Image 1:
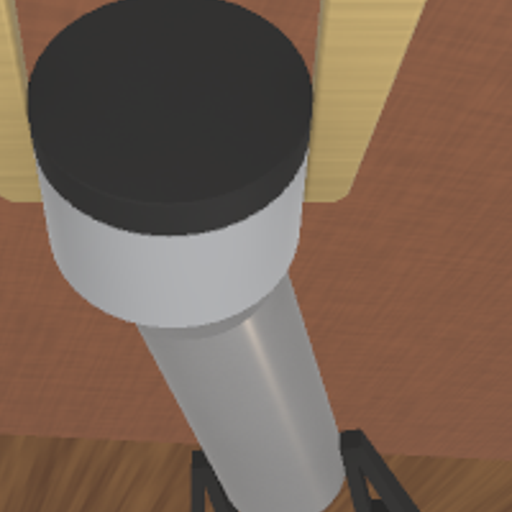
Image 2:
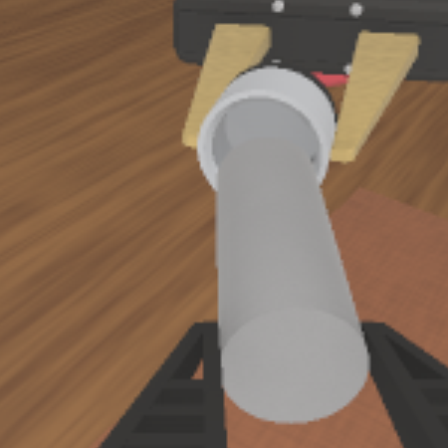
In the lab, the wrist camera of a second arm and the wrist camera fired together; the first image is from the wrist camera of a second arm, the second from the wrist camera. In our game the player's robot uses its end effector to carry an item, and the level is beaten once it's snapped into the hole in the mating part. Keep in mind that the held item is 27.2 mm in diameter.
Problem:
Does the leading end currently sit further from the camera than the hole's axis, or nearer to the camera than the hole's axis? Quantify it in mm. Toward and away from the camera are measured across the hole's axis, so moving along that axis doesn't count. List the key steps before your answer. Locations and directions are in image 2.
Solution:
Image 2: leading end at (265, 182), hole at (261, 153)
Image 1: leading end at (199, 269), hole at (174, 223)
Let g be the gap along the axis, d the offset away from image 2's camera, and s the offset to the right in image 2
s ≈ 4.3 mm
In image 2 it looks 6.7 mm out along the axis: 0.43 g + 0.9 d - 0.02 s = 6.7
In image 1 it looks 7.5 mm out along the axis: 0.63 g - 0.75 d - 0.22 s = 7.5
Solving: g = 14.3 mm, d = 0.7 mm
=> Further, 0.7 mm
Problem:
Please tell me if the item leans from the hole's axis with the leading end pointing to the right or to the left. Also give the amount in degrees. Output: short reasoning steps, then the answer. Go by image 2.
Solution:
Leading end at (265, 182)
50 mm back along its center line: (281, 289)
If it were straight, that would be at (224, 283)
The difference has a component of 54.7 px to the right
At about 4.73 px/mm, that's 54.7 / 4.73 = 11.6 mm
Its back end leans asin(11.6 / 50) = 13° that way, so its leading end points to the left
=> Left, 13°
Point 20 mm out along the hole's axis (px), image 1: (177, 299)
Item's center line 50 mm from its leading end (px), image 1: (261, 414)
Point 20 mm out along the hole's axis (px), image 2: (247, 183)
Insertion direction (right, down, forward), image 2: [0.25, -0.46, 0.85]
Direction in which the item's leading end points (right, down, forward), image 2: [0.01, -0.48, 0.88]
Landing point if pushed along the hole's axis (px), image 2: (274, 161)
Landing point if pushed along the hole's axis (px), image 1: (199, 213)
